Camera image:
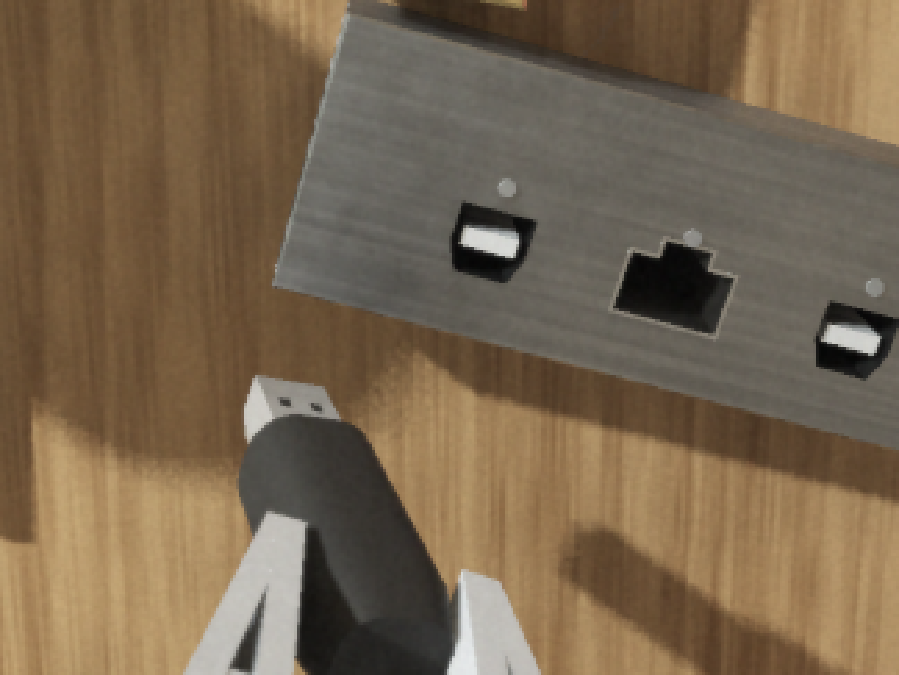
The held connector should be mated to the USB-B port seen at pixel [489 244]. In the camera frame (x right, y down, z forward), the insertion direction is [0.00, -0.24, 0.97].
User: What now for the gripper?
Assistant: Tilt the held connector's rear end 16.0° left and 5.0° towards the camera, pivoting on its leading end. Twist it 2.9° counterclockwise, as seen from its rear end. Shift the held connector 23.4 mm right and 16.3 mm towards the camera. Then slide it straight in.
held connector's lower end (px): (279, 409)
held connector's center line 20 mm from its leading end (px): (322, 509)
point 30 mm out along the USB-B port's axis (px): (514, 345)
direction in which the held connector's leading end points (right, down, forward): [-0.28, -0.31, 0.91]
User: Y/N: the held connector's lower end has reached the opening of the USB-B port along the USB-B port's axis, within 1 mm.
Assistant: no
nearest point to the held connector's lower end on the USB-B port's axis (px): (495, 266)
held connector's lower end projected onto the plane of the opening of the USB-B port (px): (284, 381)
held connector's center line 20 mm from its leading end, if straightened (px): (264, 498)
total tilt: 16.7°
